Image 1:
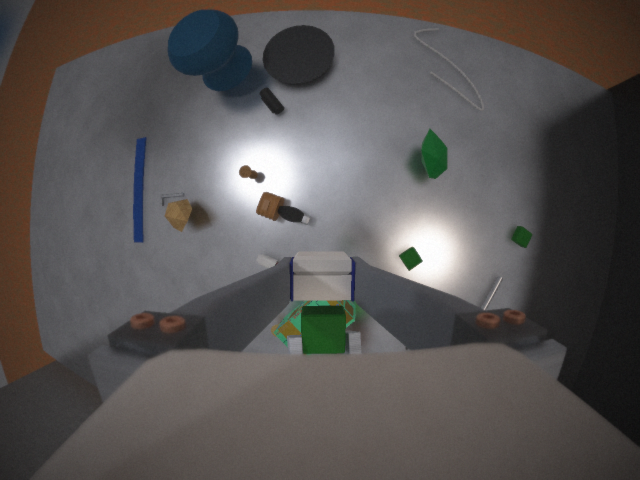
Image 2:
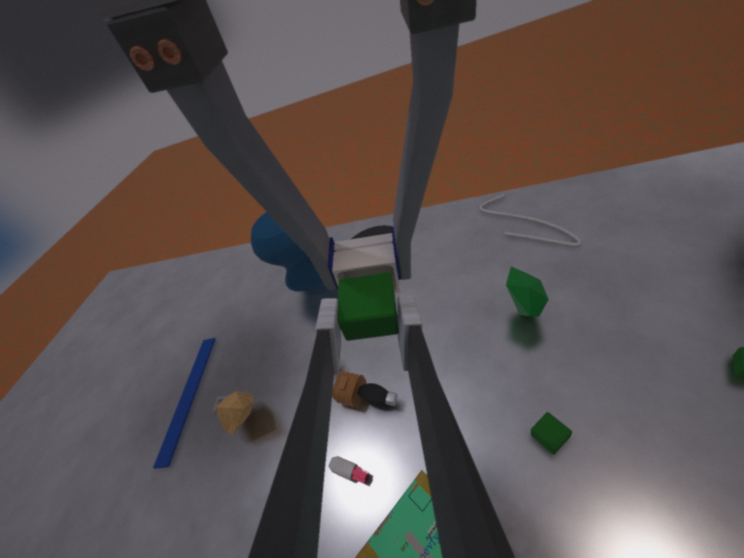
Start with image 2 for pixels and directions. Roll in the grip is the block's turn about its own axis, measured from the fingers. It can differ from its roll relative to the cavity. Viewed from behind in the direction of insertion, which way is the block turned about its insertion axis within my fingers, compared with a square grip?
Anticlockwise
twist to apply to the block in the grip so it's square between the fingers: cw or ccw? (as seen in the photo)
cw
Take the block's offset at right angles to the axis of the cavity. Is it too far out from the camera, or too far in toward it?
Too far in toward the camera, 5.6 mm.
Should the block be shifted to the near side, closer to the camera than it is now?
No
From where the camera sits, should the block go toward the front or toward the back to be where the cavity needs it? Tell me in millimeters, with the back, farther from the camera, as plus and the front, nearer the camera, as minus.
+5.6 mm
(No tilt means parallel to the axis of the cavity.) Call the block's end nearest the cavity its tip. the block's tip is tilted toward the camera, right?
yes
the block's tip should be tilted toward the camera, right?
no
